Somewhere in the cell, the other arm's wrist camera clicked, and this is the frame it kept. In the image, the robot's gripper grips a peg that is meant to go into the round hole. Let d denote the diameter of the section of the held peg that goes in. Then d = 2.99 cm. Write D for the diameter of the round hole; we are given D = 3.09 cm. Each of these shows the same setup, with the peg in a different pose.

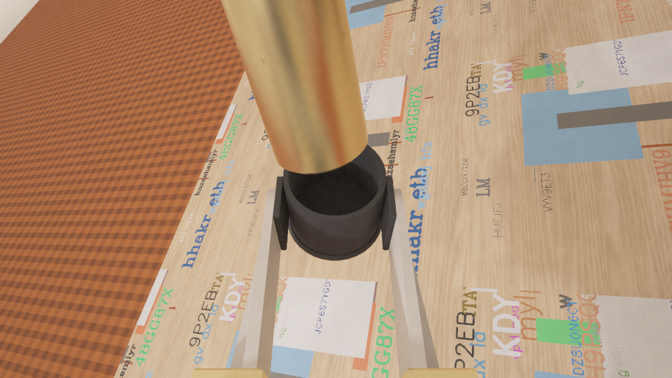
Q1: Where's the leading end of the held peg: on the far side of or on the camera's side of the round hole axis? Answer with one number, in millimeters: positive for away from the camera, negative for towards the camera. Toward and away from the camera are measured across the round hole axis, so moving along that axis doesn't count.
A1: 3.7

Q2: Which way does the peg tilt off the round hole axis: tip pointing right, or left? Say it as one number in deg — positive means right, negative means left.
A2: 10

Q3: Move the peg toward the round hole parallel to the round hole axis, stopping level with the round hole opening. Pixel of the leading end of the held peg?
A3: (322, 166)

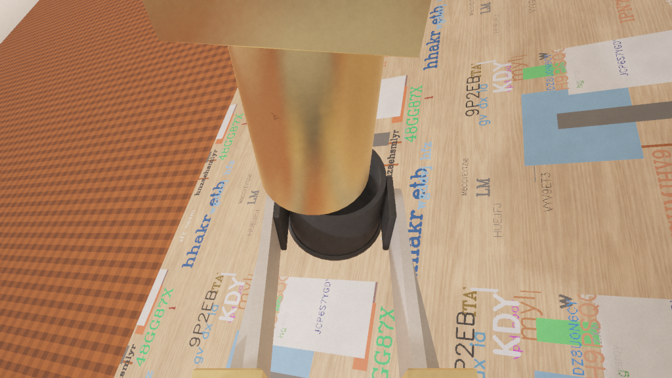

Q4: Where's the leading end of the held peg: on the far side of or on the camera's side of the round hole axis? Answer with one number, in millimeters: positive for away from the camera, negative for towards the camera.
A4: -11.5

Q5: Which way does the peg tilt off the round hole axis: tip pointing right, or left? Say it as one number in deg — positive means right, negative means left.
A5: -1

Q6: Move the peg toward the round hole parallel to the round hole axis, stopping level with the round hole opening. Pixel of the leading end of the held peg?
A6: (317, 205)

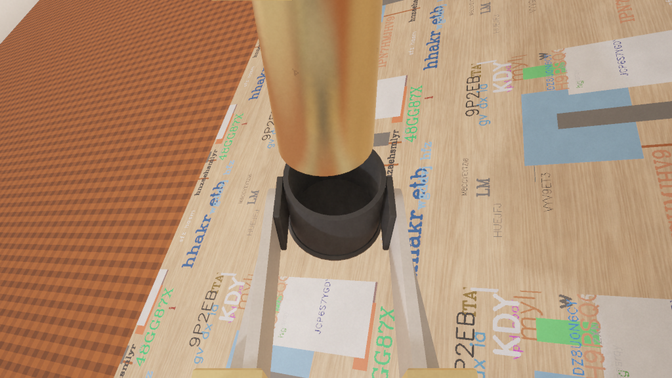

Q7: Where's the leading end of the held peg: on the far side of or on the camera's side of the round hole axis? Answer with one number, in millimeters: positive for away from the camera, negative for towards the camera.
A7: 4.1

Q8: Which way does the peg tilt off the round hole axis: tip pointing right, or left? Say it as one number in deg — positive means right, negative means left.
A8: 1

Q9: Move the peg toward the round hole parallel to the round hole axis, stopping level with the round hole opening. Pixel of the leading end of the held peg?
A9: (326, 164)

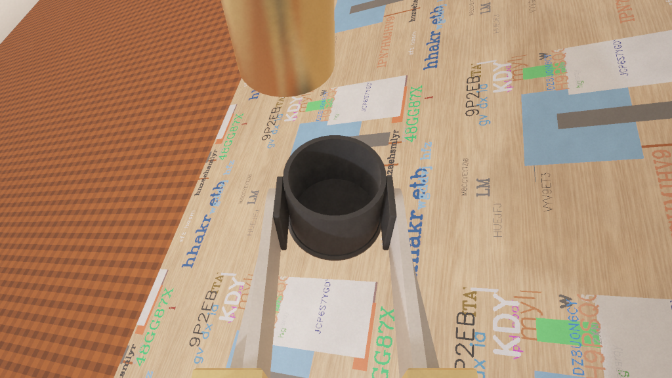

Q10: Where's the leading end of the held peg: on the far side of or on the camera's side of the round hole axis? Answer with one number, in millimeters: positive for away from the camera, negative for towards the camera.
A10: 25.9

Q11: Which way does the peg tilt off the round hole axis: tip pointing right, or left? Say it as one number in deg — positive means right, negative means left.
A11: 0

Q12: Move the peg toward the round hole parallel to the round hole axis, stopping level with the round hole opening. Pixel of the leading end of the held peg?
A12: (294, 119)

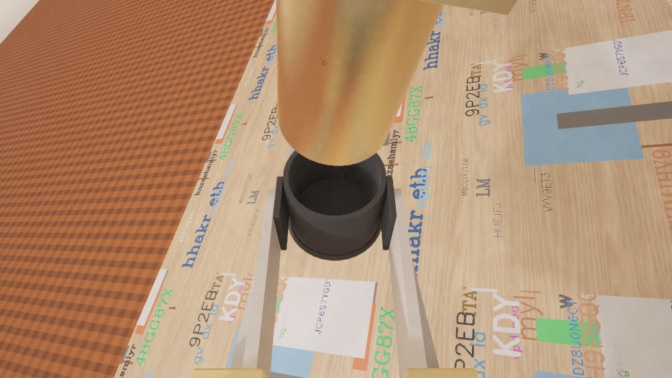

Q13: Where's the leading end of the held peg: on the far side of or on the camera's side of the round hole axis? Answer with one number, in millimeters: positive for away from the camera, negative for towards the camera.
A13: -2.4

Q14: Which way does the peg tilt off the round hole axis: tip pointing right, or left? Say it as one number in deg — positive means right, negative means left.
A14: -7

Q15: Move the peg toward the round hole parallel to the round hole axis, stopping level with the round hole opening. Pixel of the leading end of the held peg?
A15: (334, 180)

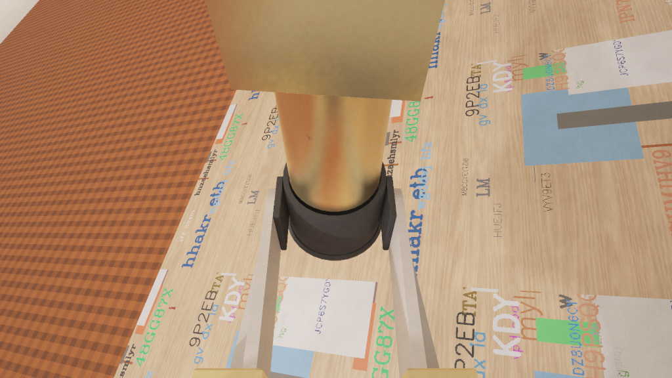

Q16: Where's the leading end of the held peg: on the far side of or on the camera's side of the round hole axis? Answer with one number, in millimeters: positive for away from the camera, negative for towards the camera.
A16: 0.0

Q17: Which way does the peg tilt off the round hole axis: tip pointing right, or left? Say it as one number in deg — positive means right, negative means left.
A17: 0

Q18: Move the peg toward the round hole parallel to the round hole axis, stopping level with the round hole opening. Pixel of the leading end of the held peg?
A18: (334, 174)
